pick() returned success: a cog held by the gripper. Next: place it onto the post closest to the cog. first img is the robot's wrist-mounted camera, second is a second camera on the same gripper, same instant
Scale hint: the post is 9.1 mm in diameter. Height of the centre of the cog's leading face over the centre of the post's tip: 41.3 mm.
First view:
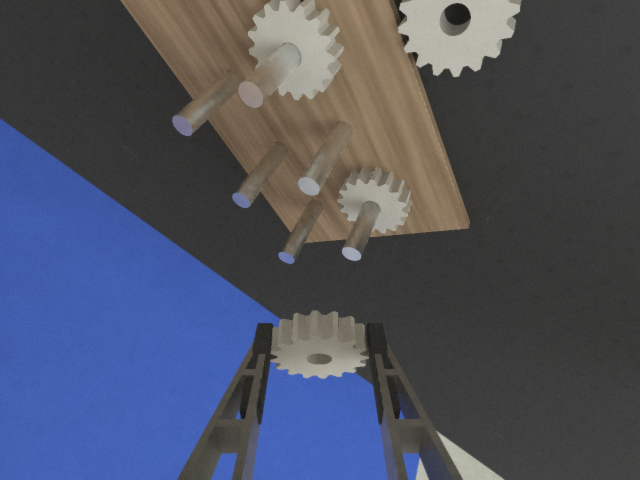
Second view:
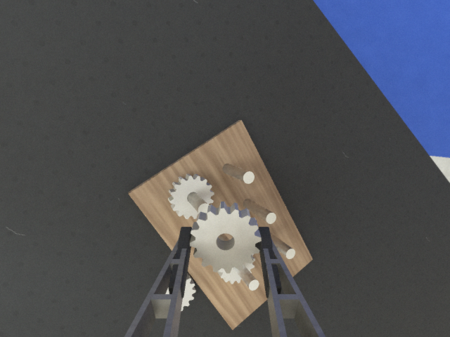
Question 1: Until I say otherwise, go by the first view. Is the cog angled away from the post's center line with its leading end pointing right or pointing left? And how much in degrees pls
21 deg left
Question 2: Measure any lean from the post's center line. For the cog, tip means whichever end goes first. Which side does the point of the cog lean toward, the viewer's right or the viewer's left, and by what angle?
The viewer's left, 21°
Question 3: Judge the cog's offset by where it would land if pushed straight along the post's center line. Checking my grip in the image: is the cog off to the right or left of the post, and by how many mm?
Right, 1 mm
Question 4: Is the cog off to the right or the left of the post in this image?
The right
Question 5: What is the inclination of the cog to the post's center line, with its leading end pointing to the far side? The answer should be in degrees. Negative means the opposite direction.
7
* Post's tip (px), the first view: x=351, y=254
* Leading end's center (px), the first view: x=319, y=335
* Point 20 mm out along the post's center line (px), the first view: x=336, y=289
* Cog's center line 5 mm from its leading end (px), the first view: x=319, y=347
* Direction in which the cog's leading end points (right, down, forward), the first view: [0.00, -0.74, 0.67]
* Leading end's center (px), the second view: x=225, y=233
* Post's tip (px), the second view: x=204, y=209
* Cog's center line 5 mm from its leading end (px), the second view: x=225, y=237
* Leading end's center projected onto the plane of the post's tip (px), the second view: x=203, y=209
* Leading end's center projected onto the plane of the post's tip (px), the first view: x=353, y=255
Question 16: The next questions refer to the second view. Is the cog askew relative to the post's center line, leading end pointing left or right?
Right
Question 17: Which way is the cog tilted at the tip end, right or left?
Right
